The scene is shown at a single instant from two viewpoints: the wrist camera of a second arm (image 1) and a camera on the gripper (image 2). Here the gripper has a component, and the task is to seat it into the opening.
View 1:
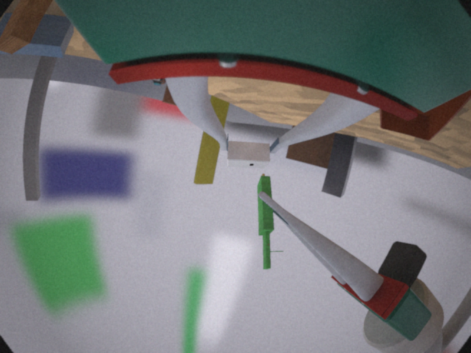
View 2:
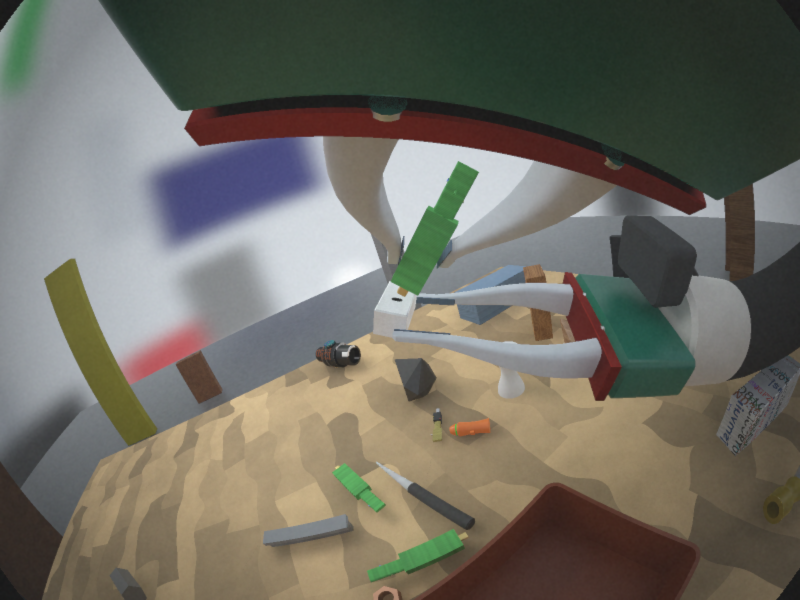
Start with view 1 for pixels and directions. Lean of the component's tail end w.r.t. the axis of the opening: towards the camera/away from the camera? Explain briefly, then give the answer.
If it were straight, the component would be seen about 74° from end-on
It's seen about 56° from end-on
Its tail end leans 74 - 56 = 18° towards the camera, so its tip points away from the camera
=> towards
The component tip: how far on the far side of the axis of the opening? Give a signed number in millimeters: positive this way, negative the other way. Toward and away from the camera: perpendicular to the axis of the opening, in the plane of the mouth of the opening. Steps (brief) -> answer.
View 1: tip at (263, 175), opening at (251, 164)
View 2: tip at (401, 294), opening at (397, 299)
Let g be the gap along the axis, d the offset away from view 1's camera, and s the offset to the right in view 1
s ≈ 9.1 mm
In view 1 it looks 8.1 mm out along the axis: 0.94 g + 0.33 d - 0.01 s = 8.1
In view 2 it looks 1.8 mm across the axis (right is positive): -1.0 d = 1.8
Solving: g = 9.3 mm, d = -1.8 mm
=> -1.8
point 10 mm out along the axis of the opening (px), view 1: (251, 176)
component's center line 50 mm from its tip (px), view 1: (266, 238)
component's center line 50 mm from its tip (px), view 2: (447, 206)
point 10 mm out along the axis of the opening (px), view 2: (398, 283)
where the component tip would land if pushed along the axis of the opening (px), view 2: (399, 309)
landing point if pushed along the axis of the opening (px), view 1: (262, 164)
